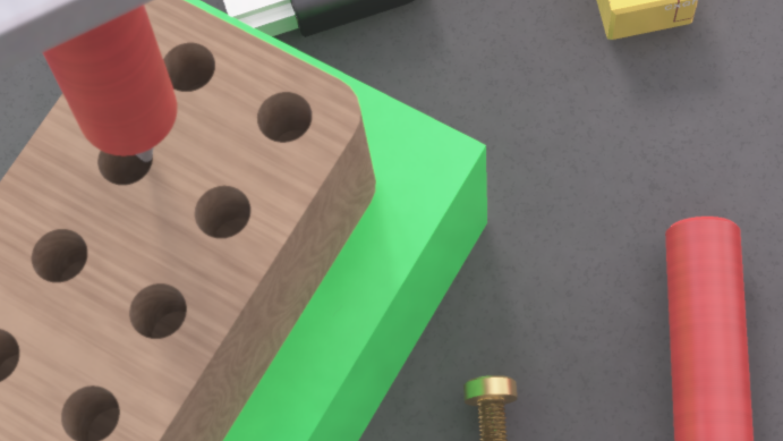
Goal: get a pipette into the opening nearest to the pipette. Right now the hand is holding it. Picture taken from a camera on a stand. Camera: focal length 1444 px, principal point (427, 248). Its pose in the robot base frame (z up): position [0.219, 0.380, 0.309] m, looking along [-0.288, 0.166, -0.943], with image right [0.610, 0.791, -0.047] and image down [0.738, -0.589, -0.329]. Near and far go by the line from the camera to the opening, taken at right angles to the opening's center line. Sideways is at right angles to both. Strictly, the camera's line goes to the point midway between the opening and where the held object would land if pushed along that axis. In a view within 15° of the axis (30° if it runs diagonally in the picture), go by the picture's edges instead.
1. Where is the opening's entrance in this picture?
(125, 159)
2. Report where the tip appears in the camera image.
(146, 156)
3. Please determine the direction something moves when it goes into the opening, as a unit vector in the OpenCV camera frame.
[0.05, 0.33, 0.94]
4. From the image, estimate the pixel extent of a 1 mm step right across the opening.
5.8
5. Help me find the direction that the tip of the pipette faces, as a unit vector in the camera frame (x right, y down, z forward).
[0.00, 0.37, 0.93]
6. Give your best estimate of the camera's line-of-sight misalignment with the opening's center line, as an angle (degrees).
27
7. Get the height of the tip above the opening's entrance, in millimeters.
1.2
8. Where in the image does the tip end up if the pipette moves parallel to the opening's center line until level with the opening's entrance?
(148, 159)
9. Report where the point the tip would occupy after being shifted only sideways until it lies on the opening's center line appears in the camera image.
(123, 156)
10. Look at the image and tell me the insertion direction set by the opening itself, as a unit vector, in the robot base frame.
[0.00, 0.00, -1.00]
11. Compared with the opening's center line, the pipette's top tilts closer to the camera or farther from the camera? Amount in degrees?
1° farther
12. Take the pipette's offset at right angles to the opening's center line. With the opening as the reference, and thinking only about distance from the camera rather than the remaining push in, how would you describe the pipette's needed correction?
Further from the camera
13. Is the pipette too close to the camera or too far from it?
Too close
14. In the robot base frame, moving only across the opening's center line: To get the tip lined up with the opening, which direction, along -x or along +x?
-x
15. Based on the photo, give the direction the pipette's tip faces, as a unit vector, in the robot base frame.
[0.01, -0.06, -1.00]
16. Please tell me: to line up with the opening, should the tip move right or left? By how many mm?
3.4 mm left
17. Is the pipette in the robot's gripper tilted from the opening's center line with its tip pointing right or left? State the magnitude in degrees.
4° left
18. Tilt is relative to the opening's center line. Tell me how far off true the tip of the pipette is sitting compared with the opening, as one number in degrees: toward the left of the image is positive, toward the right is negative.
4°
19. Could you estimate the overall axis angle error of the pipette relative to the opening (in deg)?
4
